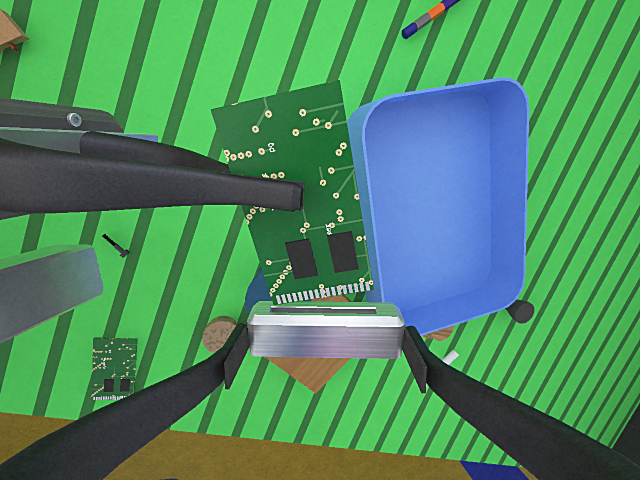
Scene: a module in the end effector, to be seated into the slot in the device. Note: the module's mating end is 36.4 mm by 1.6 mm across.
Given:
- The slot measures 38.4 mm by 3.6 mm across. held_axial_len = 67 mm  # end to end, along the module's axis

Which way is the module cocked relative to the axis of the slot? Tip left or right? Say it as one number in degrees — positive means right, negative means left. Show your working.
Tip at (323, 296)
50 mm back along its center line: (289, 158)
If it were straight, that would be at (323, 152)
The difference has a component of 33.7 px left
At about 3.33 px/mm, that's 33.7 / 3.33 = 10.1 mm
Its rear end leans asin(10.1 / 50) = 12° that way, so its tip points right
So: 12
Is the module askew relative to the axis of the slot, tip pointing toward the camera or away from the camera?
away
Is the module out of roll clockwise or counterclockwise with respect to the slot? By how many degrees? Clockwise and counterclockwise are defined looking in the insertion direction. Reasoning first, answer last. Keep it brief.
Across its tip, its midline runs from (274, 304) to (373, 289)
Matched to the slot, that would run from (273, 304) to (373, 288)
So it's rolled about 1° clockwise
So: clockwise, 1°
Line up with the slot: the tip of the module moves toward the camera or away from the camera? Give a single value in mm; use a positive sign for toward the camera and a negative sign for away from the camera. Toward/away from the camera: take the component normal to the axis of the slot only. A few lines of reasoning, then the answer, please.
Tip at (323, 296), slot at (323, 309)
Gap along the axis ≈ 5.5 mm
Pushed straight in, it lands at (323, 310)
Its miss has a component of 0.1 px toward the camera
Scale that way ≈ 1.52 px/mm
Offset = 0.1 / 1.52 = 0.1 mm
So: -0.1
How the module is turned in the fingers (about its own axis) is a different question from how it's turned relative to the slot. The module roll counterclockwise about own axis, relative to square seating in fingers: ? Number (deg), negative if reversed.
8
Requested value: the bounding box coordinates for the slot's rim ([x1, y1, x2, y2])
[269, 306, 376, 313]
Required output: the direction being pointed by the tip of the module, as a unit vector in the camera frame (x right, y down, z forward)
[0.20, 0.90, 0.40]
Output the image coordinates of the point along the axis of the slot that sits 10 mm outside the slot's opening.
(323, 285)
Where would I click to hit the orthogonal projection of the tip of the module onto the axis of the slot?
(323, 296)
